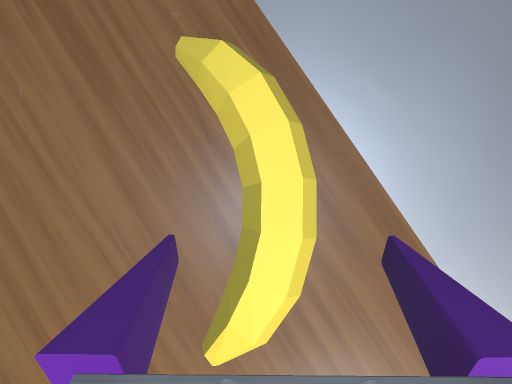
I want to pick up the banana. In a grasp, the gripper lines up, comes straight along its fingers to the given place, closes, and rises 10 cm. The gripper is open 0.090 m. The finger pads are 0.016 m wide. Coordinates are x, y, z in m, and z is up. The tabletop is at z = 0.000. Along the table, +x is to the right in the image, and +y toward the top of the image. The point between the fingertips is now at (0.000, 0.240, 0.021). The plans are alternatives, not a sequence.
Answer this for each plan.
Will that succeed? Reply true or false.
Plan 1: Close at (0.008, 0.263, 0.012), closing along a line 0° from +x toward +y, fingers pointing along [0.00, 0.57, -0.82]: true
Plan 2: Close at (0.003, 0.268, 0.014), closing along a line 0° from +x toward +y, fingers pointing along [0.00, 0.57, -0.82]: true
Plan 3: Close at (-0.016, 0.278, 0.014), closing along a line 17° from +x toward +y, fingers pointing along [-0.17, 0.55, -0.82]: true
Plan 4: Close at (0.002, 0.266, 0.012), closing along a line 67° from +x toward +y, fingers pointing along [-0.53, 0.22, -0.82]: false
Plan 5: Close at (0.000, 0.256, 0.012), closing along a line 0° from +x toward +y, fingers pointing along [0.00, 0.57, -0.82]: true
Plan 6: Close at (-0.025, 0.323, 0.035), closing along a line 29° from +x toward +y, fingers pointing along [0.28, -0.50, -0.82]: false
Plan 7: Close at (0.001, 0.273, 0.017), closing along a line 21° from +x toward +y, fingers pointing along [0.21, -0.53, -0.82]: true
